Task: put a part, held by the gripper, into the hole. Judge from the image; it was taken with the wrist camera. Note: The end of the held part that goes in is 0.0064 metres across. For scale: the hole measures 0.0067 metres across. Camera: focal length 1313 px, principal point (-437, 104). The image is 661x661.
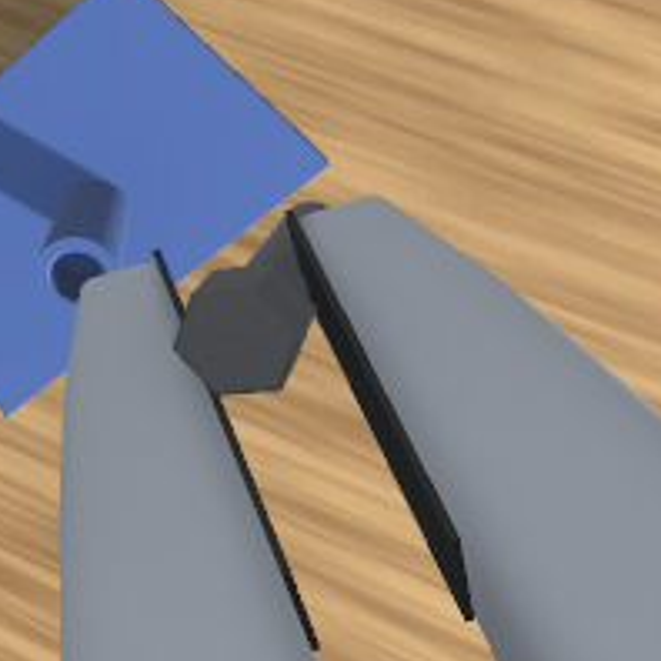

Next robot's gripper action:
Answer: Swing the part's tail end 11° right, pivoting on its tip. Move the part 26.9 mm left and 10.3 mm down in the image. Then guide it straight in.
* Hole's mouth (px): (76, 276)
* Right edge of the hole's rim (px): (102, 279)
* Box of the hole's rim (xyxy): [50, 252, 102, 300]
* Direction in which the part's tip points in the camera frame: [0.58, -0.11, 0.80]
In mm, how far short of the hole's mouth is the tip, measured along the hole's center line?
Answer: Hard to tell when looking along the axis: probably 0 to 12 mm. A side view would settle it.
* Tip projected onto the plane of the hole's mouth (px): (308, 219)
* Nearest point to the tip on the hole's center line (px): (73, 285)
